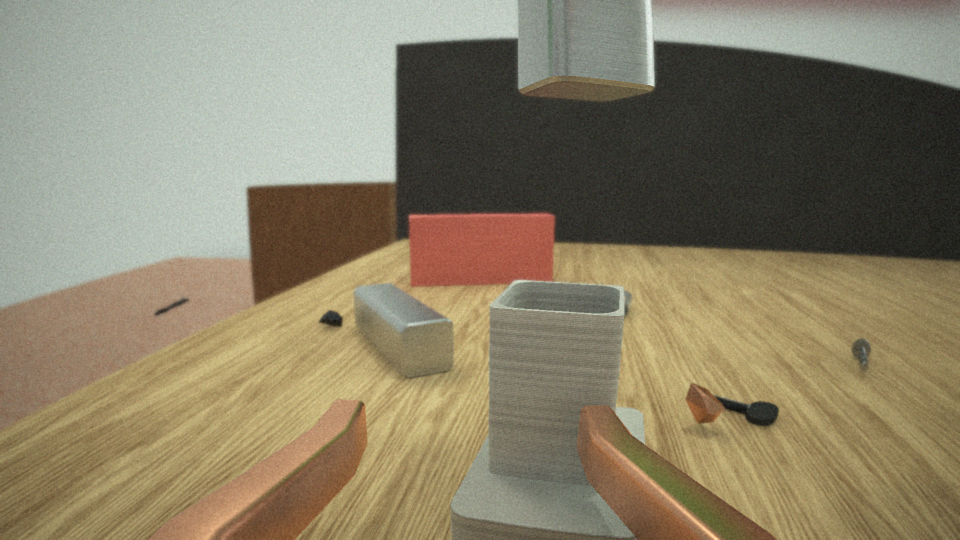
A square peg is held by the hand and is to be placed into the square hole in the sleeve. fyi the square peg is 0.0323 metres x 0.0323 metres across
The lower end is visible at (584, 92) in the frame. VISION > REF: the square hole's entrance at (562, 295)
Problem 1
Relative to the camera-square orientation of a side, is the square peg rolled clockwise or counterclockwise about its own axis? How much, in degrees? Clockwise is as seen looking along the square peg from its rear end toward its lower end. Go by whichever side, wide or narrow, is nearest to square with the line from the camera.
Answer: counterclockwise, 27 degrees

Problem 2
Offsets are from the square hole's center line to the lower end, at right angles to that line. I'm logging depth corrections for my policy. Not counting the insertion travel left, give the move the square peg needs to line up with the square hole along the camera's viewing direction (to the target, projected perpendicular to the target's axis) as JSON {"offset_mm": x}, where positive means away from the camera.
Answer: {"offset_mm": 11.5}

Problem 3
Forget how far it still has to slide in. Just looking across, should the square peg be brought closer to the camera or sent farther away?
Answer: farther away

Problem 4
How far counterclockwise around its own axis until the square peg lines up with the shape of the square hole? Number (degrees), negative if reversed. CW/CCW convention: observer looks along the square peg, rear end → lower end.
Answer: -31
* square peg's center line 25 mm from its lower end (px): (583, 10)
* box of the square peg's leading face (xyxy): [518, 80, 656, 102]
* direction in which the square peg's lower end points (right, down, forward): [0.00, 0.98, 0.19]

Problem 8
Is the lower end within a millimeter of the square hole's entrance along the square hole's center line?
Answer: no
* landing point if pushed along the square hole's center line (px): (579, 305)
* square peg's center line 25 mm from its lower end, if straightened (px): (583, 10)
